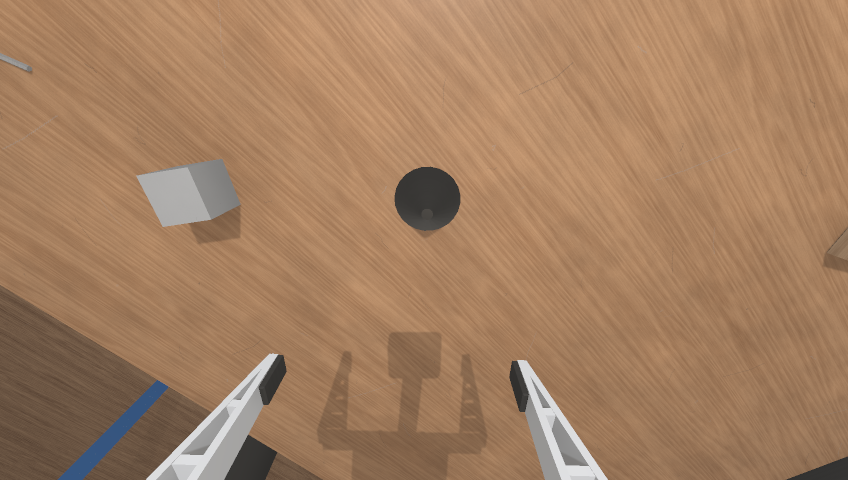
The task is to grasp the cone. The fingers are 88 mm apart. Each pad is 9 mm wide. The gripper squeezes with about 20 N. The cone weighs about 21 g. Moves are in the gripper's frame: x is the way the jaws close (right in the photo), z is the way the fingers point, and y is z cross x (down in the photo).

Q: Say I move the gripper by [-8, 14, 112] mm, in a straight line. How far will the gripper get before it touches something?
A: All the way

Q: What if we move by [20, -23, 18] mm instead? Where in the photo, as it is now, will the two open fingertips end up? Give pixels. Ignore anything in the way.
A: [342, 288] and [555, 293]

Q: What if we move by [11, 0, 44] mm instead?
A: [342, 299] and [511, 303]

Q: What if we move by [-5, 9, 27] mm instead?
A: [303, 334] and [484, 338]
